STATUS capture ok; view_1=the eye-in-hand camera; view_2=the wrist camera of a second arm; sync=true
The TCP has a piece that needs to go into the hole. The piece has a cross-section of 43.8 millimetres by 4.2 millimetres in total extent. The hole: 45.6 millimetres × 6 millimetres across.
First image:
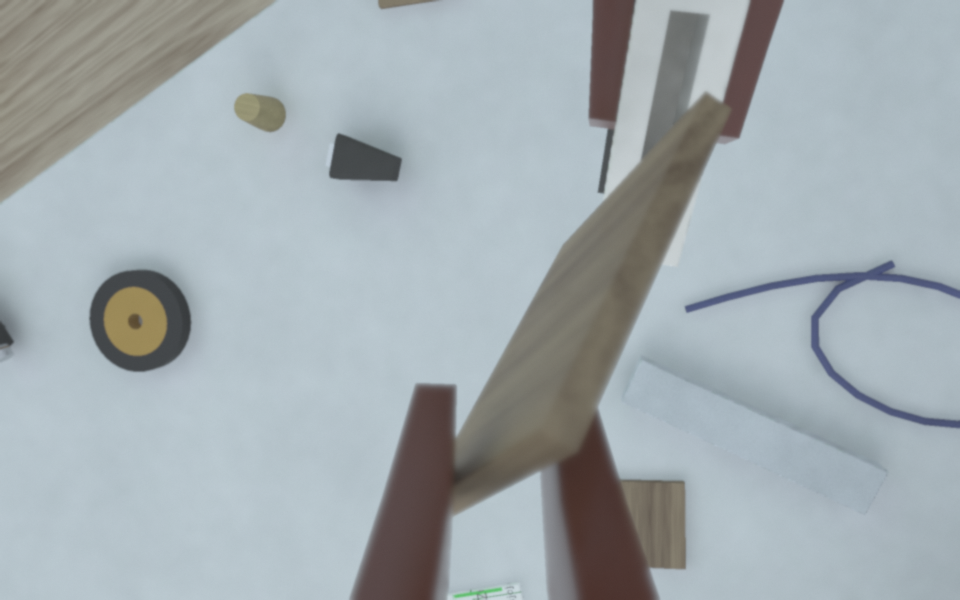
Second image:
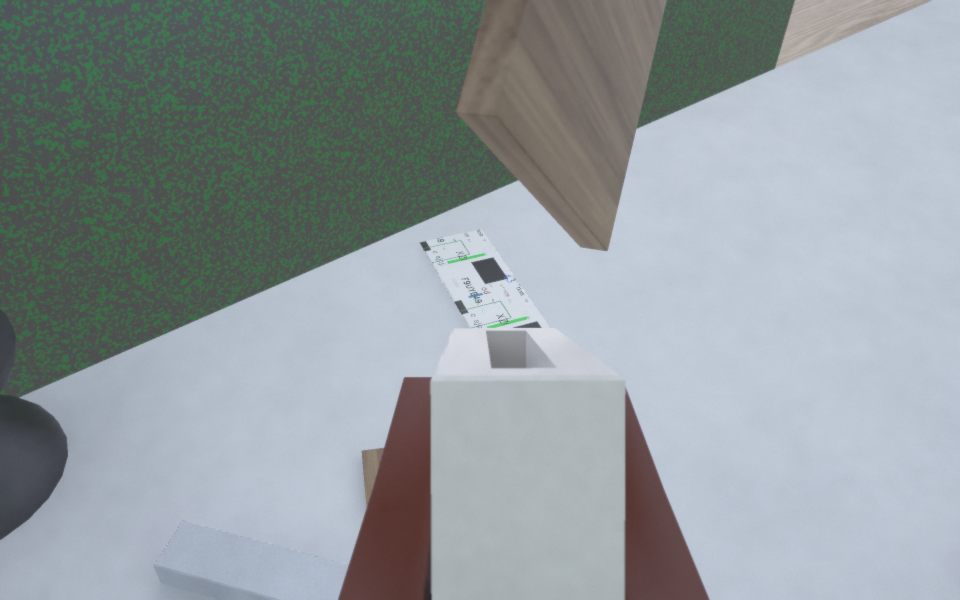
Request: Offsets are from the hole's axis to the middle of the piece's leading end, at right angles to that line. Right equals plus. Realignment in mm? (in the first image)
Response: 3.7 mm
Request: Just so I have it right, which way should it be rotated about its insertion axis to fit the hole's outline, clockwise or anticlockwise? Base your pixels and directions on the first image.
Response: Anticlockwise
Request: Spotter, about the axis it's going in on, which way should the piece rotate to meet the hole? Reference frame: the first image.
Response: Counterclockwise
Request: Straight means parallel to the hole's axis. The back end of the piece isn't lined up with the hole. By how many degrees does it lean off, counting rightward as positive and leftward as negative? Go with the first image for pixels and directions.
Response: -15°
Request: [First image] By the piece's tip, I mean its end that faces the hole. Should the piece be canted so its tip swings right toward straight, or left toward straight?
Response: Left
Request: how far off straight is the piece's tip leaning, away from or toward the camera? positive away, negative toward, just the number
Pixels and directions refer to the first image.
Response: -8°
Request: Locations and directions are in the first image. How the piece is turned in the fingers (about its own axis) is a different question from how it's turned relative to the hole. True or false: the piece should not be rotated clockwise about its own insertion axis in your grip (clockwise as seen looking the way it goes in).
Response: True
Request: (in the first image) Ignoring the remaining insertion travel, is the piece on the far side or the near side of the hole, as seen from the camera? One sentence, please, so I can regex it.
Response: It is on the near side.
